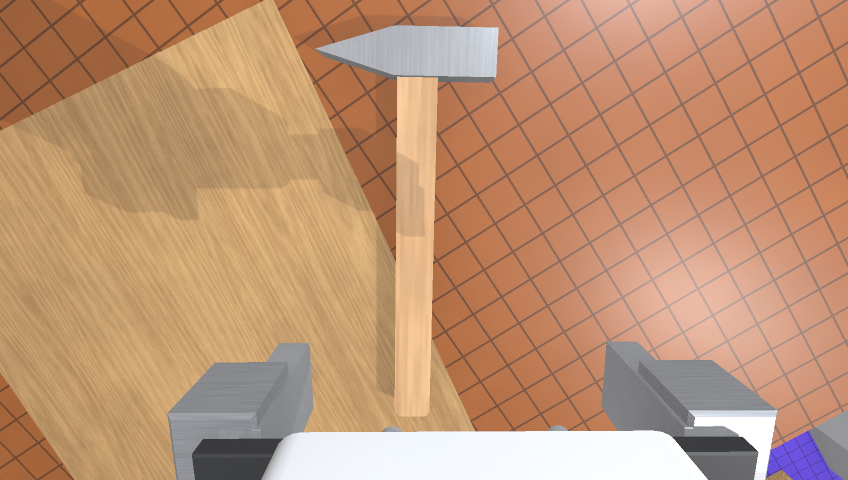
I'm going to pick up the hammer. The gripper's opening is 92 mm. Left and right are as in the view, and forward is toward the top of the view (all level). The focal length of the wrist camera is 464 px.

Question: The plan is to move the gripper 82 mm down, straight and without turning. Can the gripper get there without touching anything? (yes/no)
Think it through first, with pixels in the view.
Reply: Path of the gripper's tip: (457, 374) to (445, 291)
Height above the table: 109 mm to 27 mm
Nothing is in the way.
Answer: yes
